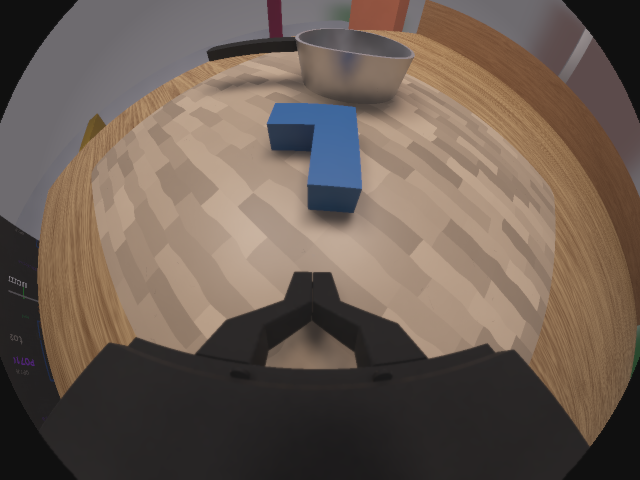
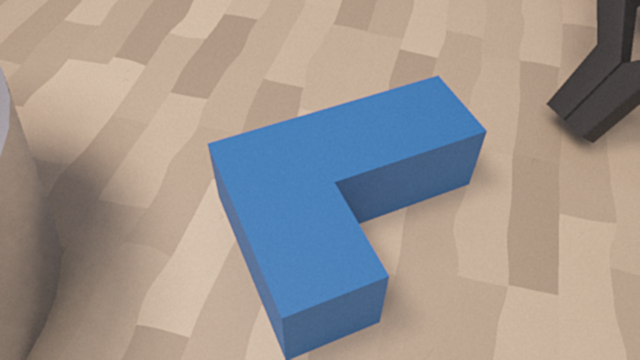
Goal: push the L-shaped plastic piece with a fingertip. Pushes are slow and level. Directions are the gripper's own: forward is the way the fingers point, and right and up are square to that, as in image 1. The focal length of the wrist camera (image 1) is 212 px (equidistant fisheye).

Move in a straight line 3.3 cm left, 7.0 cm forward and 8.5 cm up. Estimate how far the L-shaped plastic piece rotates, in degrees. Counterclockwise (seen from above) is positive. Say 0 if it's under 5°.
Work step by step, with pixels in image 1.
The push goes from [312, 281] to [273, 136].
In image 1, it goes mostly up.
The center of mass is at [321, 143]. Projected to the push's height, it's at [321, 150].
The push's line passes left of the center of mass.
Pushing up, left of the center of mass, turns it clockwise.
Answer: -48

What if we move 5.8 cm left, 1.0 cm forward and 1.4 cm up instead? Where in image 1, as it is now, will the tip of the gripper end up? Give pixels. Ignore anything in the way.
[213, 247]
